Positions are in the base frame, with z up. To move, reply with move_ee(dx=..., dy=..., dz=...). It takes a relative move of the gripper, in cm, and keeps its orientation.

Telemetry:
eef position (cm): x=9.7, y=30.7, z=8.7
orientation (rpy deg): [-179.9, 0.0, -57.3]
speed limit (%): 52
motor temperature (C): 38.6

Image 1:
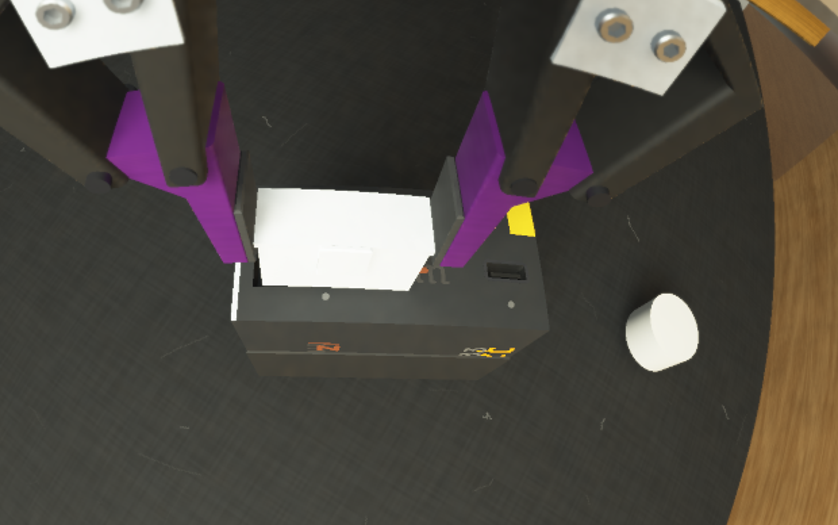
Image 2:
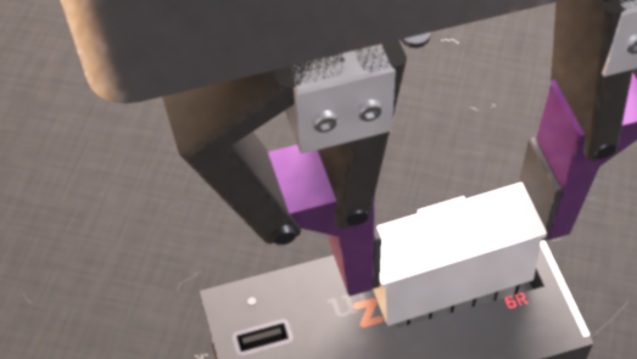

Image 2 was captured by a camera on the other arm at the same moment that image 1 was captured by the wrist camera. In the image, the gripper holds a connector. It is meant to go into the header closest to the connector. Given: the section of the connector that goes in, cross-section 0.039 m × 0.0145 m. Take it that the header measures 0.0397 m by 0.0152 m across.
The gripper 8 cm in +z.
move_ee(dx=0.0, dy=0.0, dz=8.0)
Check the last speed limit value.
52%
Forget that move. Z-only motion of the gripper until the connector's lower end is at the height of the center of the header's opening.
move_ee(dx=0.0, dy=0.0, dz=-0.1)
